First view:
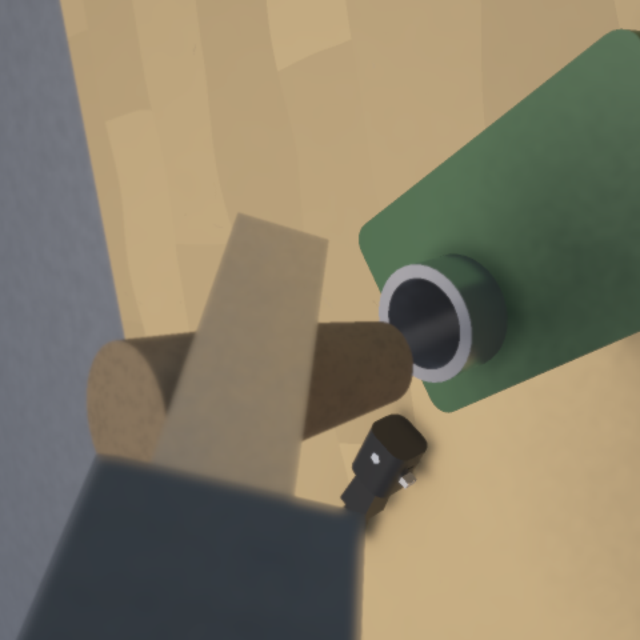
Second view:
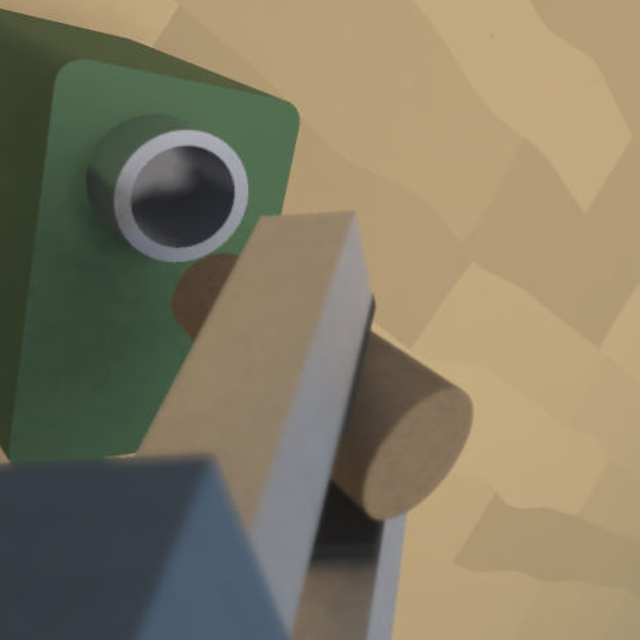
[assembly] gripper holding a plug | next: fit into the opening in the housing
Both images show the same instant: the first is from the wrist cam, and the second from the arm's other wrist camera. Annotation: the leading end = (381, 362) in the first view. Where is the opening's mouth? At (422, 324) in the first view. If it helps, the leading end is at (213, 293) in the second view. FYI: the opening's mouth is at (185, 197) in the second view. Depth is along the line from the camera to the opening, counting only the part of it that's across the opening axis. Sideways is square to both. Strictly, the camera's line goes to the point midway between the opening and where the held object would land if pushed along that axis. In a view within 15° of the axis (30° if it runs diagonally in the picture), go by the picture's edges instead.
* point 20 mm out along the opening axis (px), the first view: (339, 354)
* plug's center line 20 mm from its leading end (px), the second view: (304, 363)
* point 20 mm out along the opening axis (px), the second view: (252, 239)
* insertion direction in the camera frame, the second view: [-0.71, -0.36, 0.60]
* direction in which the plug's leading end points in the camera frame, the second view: [-0.75, -0.44, 0.49]
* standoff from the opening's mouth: 19.9 mm
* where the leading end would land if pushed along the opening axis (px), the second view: (150, 245)
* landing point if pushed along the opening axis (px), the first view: (463, 329)
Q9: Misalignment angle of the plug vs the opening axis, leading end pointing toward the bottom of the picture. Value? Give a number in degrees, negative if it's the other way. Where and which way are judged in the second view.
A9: -1
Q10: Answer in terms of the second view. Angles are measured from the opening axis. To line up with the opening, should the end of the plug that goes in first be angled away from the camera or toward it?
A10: away
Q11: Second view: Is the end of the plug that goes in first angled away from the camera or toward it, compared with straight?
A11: toward
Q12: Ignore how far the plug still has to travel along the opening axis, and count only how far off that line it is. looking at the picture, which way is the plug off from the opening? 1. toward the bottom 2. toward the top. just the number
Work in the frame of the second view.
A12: 1
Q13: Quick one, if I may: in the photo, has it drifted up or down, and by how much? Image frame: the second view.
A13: Down, 8.9 mm
